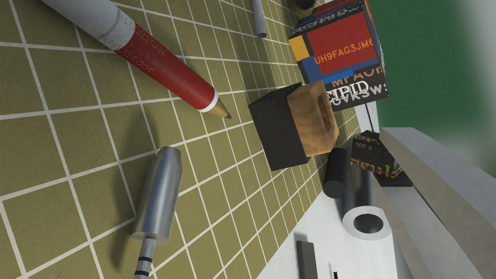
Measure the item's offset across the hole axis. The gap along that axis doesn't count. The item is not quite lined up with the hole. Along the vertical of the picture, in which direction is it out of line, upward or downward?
Downward
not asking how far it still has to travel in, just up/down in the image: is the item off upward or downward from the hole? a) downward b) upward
a
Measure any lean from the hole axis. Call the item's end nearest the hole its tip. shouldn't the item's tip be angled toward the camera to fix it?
yes
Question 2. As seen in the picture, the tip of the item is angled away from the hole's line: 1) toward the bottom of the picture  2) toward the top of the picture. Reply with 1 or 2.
2
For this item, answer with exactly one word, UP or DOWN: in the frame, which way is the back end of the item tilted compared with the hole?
DOWN
